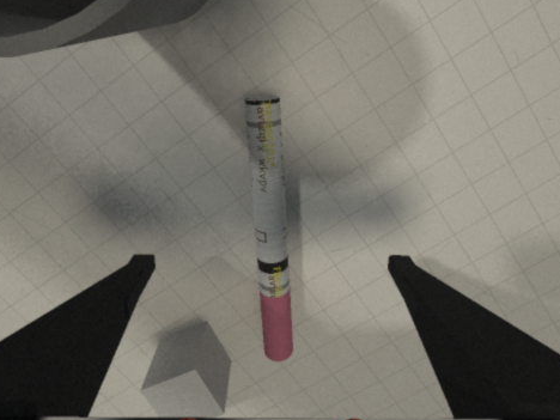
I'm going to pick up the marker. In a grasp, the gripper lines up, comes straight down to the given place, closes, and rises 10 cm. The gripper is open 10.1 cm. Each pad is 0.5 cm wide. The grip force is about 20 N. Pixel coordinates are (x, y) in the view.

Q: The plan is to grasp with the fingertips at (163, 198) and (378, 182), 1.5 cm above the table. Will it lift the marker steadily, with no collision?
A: No.
